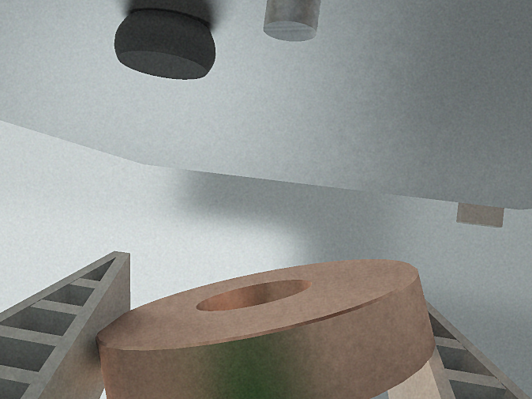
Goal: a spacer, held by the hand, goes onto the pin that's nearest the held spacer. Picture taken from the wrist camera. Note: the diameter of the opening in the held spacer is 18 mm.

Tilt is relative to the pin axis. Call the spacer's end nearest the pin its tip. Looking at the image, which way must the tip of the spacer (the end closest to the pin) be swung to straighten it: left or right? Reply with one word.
right
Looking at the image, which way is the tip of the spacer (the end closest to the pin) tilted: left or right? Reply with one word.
left
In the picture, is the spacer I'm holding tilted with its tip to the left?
Yes
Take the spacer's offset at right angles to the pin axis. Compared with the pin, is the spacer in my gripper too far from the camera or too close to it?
It's too close to the camera.
